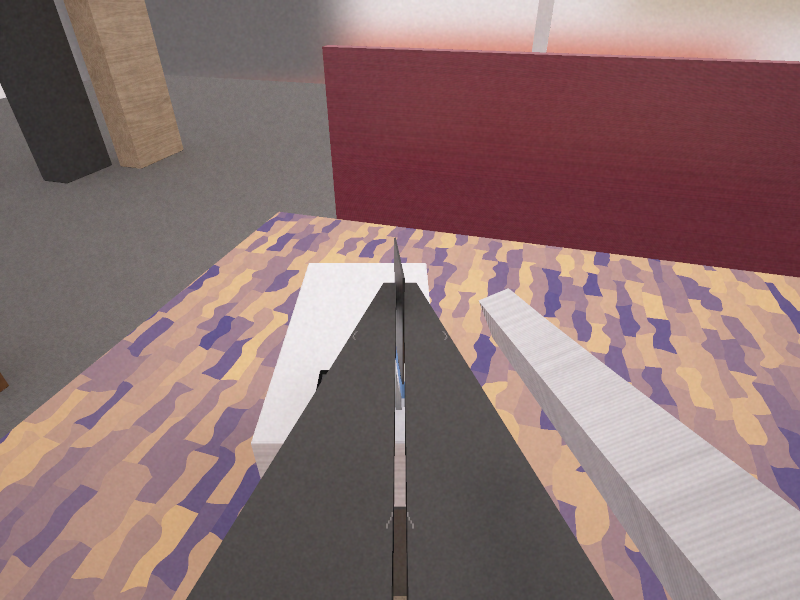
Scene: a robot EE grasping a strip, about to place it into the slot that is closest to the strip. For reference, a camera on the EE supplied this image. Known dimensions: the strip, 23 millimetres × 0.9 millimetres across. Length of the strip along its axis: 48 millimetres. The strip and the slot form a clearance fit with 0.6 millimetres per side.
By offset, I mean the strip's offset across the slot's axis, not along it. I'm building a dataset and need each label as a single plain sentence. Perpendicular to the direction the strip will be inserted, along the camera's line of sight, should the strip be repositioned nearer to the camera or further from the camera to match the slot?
It should be repositioned further from the camera.
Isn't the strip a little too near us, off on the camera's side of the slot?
Yes
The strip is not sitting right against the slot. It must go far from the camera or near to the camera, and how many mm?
Far from the camera, by 2.0 mm.
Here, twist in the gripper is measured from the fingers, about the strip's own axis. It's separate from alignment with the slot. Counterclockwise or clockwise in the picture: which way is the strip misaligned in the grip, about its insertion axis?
counterclockwise
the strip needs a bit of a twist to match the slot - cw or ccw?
cw
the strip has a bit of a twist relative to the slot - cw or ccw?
ccw
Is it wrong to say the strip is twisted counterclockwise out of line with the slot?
No
